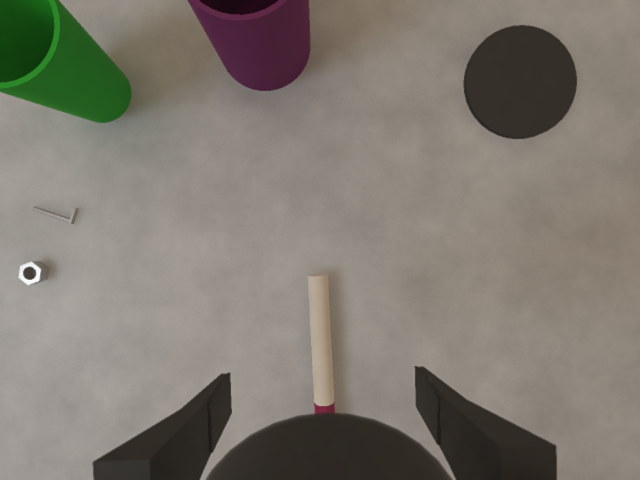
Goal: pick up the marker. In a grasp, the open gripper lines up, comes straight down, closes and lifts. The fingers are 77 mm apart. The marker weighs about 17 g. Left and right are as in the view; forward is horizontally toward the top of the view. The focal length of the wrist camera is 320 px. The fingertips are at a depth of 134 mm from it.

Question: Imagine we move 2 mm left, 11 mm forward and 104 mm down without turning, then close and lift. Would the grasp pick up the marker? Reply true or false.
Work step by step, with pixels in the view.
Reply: Open fingertips: [266, 308] and [369, 305]
Their height above the table: 22 mm
Way in: clear.
Between the pads: nothing. They close 6 mm short of it.
Answer: false
